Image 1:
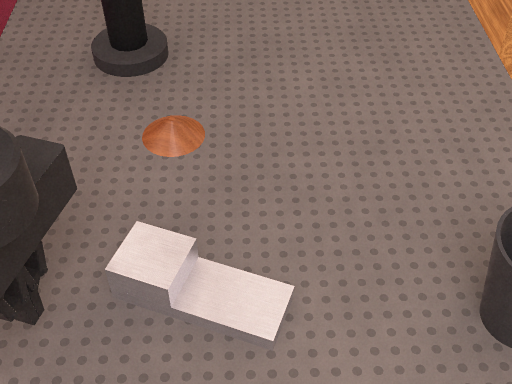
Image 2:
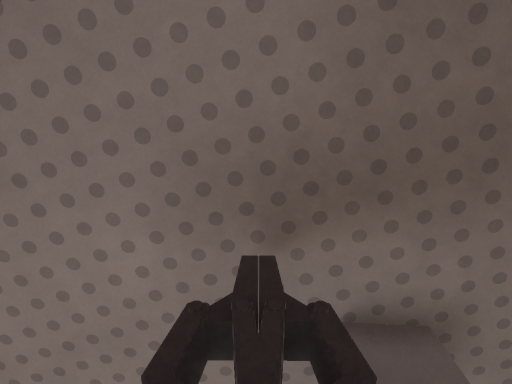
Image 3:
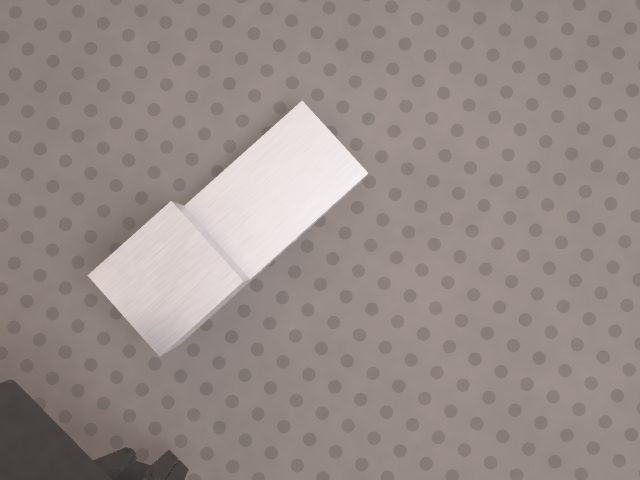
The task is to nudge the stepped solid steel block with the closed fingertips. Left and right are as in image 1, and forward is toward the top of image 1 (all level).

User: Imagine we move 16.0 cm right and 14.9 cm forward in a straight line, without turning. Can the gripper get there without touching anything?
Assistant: No.
